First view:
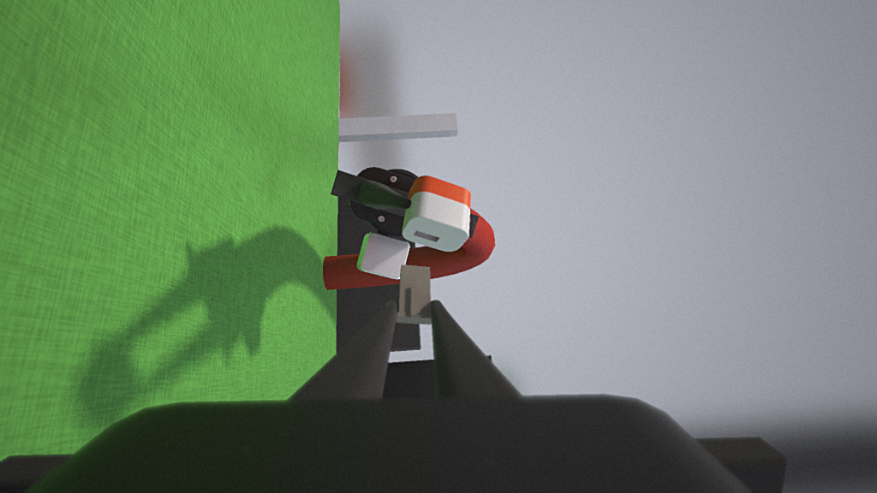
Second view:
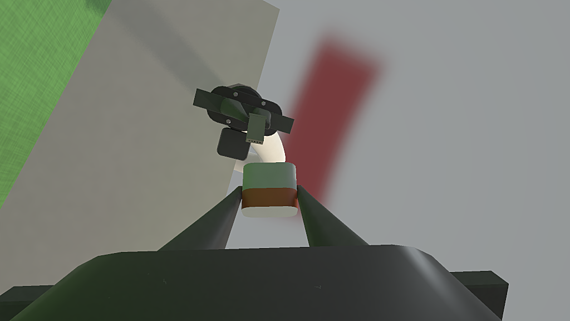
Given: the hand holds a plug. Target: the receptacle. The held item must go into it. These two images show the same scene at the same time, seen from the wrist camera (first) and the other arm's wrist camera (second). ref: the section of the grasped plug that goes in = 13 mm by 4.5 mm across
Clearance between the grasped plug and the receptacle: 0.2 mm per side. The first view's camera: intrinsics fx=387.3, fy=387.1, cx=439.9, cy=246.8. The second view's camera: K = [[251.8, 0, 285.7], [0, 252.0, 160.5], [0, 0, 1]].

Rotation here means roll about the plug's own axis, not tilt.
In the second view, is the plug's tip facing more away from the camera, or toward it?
Toward

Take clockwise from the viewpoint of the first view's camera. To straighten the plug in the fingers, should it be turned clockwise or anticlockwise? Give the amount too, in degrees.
Anticlockwise, 8°
